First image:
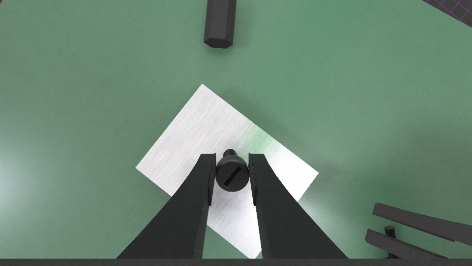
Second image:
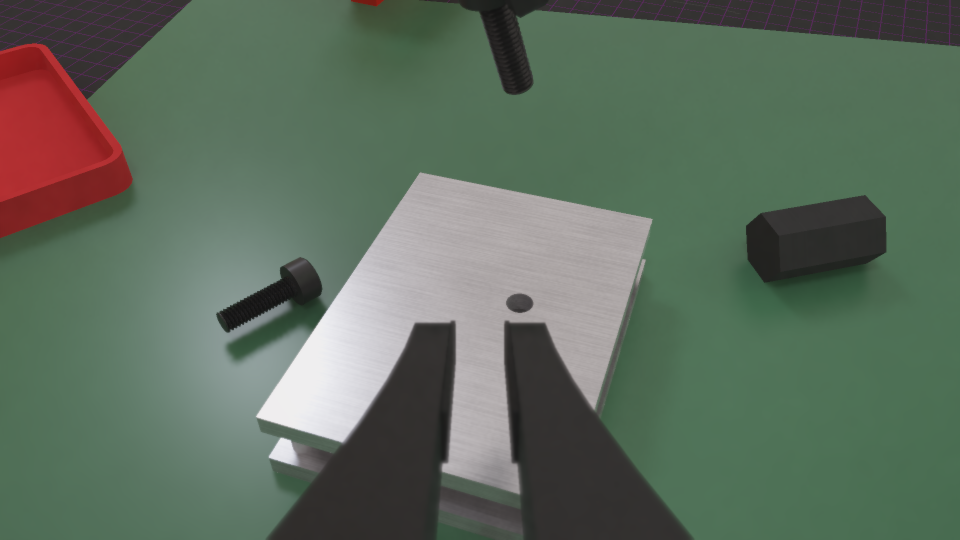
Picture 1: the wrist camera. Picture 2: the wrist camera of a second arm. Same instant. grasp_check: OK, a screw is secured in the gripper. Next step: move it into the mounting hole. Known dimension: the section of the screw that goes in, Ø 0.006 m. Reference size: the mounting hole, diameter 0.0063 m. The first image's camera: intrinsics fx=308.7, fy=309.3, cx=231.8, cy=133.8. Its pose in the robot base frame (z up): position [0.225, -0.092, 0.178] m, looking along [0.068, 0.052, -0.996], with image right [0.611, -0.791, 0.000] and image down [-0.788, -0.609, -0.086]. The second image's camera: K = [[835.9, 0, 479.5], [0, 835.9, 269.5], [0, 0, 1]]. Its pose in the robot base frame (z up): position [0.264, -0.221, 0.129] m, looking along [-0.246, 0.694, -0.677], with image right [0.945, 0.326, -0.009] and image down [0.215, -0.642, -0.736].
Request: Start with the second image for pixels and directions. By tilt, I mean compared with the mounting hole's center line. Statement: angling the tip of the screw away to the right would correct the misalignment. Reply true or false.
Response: false
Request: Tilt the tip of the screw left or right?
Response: Left
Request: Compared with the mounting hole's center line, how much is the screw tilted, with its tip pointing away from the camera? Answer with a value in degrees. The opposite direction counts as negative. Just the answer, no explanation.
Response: 8
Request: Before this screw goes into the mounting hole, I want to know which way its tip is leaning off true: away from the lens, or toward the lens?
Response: Away from the lens
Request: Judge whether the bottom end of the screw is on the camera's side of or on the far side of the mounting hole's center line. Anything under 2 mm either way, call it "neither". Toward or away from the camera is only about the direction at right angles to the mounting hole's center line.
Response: neither
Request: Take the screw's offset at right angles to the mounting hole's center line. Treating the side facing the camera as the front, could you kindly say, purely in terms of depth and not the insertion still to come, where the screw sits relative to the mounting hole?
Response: In front of it
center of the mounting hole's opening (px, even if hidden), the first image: x=230, y=154
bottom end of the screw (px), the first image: x=230, y=155
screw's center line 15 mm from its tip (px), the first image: x=231, y=166
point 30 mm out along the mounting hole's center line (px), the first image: x=230, y=153
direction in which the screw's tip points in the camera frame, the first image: [-0.04, -0.20, 0.98]
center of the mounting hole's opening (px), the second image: x=519, y=303
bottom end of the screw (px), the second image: x=518, y=85
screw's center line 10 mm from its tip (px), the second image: x=505, y=40
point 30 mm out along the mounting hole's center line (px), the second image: x=523, y=199
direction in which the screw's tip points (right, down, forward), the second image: [0.26, 0.62, 0.74]
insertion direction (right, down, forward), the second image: [0.01, 0.74, 0.68]
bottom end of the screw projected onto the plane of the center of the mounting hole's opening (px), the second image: x=512, y=305
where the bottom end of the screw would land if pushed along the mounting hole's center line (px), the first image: x=230, y=157
